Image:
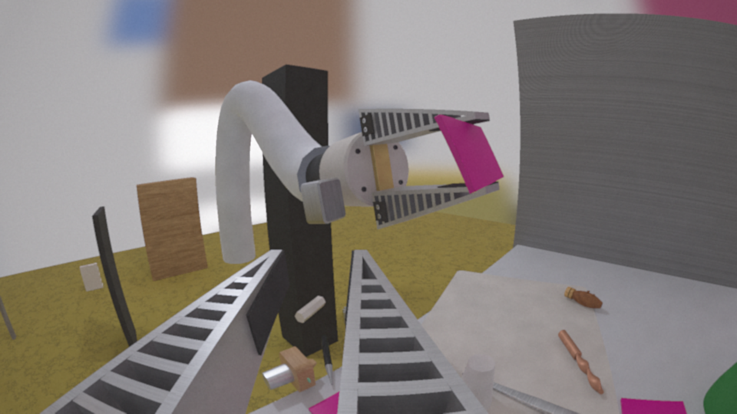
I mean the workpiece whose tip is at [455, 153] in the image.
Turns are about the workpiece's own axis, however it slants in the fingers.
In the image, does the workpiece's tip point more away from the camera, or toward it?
toward
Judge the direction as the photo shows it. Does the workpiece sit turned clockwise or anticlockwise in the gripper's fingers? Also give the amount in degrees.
anticlockwise, 18°
